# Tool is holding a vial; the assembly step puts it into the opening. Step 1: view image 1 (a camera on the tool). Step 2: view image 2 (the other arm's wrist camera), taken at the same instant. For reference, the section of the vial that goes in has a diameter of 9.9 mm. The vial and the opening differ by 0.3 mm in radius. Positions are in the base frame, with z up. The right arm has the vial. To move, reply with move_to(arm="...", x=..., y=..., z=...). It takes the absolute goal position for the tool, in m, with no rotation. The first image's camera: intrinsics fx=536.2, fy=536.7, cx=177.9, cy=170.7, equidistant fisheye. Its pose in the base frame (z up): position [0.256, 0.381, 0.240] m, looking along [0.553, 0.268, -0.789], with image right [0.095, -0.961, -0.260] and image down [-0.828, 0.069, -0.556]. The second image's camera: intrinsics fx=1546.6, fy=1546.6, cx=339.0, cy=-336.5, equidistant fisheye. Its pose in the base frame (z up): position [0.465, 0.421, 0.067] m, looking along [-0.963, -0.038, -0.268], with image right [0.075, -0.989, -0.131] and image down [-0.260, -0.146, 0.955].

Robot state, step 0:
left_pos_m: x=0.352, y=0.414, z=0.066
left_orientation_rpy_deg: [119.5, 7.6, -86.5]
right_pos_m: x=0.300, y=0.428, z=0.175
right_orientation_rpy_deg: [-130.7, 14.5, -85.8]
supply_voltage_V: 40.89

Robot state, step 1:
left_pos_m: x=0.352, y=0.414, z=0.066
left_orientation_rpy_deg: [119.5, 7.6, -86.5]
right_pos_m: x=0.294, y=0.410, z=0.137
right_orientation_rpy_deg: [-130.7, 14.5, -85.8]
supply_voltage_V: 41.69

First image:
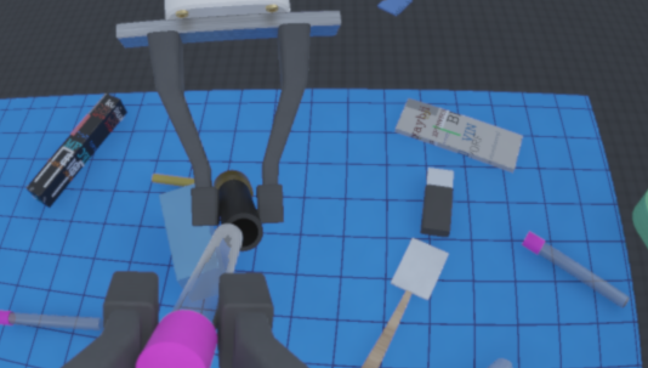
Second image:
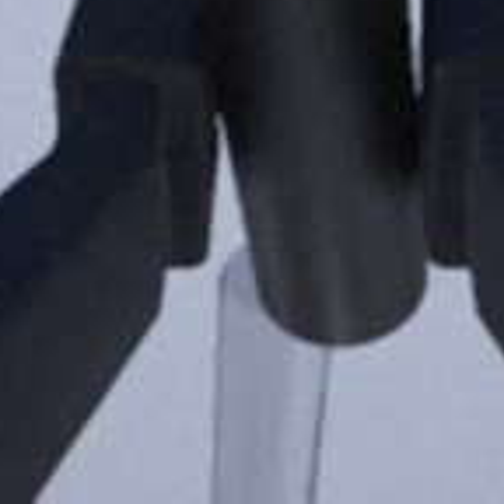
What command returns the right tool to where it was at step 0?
move_to(arm="right", x=0.300, y=0.428, z=0.175)
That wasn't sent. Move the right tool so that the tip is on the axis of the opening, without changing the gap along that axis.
move_to(arm="right", x=0.295, y=0.405, z=0.137)
